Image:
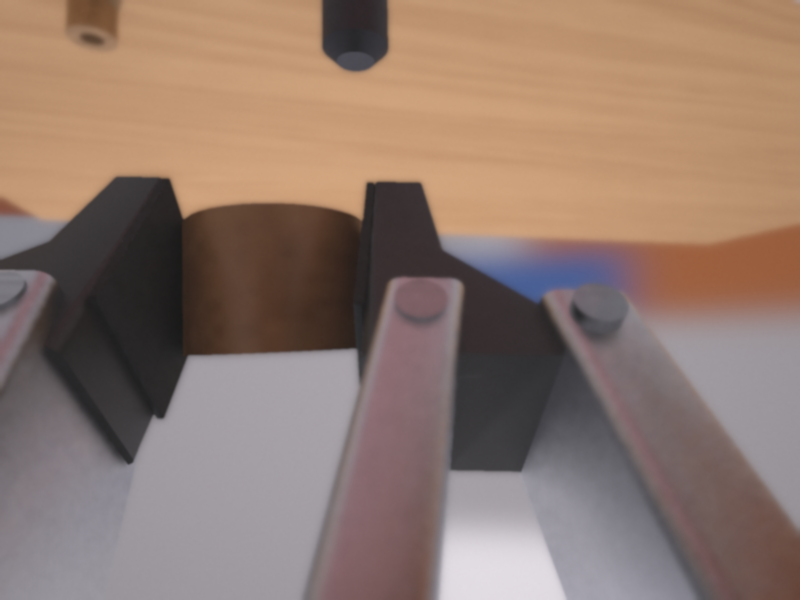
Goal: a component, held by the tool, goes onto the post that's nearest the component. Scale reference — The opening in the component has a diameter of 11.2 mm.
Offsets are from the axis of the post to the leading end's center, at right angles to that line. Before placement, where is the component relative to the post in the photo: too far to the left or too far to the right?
It's too far to the left.

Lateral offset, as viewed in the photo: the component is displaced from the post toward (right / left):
Left

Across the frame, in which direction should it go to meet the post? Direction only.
right
